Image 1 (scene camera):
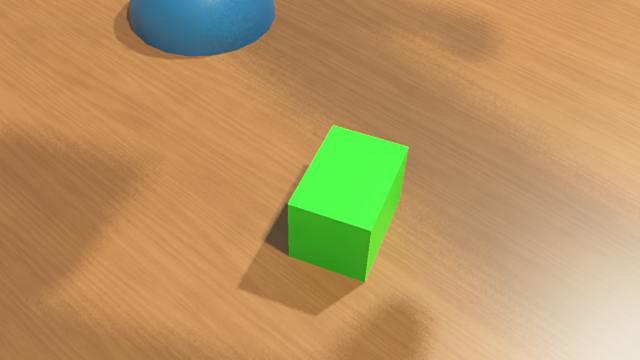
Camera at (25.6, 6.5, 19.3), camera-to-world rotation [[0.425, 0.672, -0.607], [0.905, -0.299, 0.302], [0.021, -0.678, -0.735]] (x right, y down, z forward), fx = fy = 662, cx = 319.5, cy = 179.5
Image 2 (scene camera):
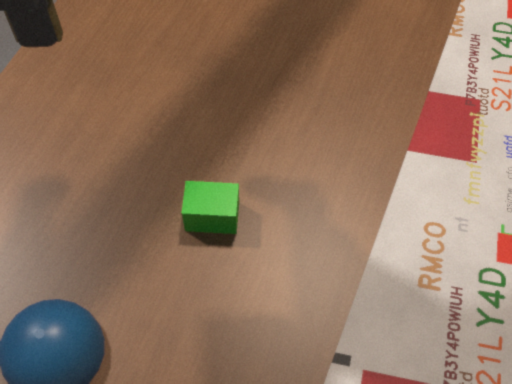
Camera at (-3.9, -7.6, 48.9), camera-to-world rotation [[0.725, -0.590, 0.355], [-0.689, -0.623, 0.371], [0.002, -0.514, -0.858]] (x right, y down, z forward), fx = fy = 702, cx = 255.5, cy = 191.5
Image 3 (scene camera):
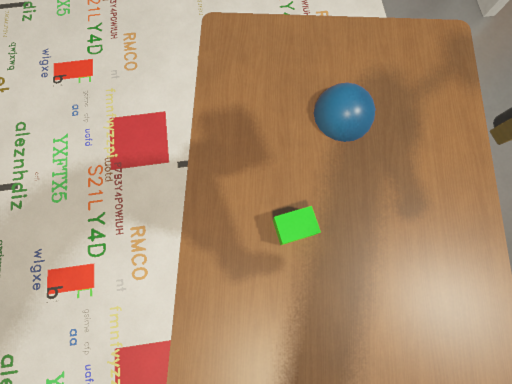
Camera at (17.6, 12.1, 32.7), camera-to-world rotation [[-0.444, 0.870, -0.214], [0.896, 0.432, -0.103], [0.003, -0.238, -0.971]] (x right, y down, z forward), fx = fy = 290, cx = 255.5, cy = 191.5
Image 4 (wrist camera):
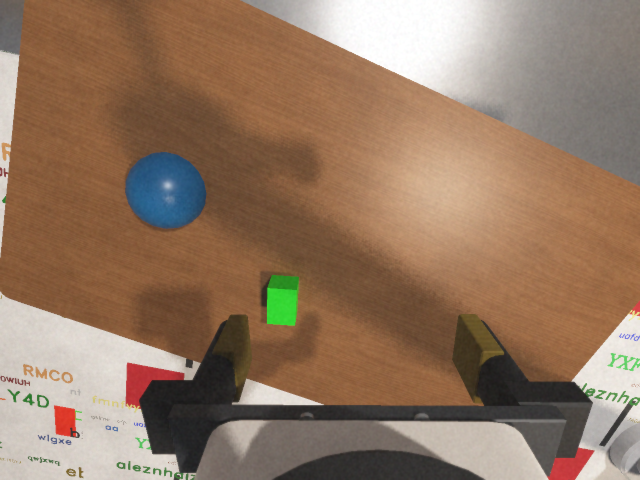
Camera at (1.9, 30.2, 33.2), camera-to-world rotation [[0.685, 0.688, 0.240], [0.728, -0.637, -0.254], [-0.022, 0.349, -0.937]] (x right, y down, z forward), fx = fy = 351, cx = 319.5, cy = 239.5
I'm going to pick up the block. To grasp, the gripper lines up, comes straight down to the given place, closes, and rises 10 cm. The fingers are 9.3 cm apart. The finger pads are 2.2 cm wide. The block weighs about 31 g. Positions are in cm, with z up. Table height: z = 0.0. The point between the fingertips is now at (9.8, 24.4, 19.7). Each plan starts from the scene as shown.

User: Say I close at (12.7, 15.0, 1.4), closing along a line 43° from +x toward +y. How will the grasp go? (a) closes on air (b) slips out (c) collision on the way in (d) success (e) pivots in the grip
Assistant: d

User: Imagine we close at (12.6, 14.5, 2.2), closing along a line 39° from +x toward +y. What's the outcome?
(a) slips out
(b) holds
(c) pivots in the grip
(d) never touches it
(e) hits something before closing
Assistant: b

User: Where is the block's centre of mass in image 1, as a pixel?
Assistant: (348, 202)

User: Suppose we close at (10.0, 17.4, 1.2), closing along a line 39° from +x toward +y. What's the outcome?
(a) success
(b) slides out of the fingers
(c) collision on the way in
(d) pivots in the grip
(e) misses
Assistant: e

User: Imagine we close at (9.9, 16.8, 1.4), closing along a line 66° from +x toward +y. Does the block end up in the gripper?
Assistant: No.

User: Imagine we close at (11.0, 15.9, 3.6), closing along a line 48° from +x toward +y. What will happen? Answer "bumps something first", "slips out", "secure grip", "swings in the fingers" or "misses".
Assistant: misses
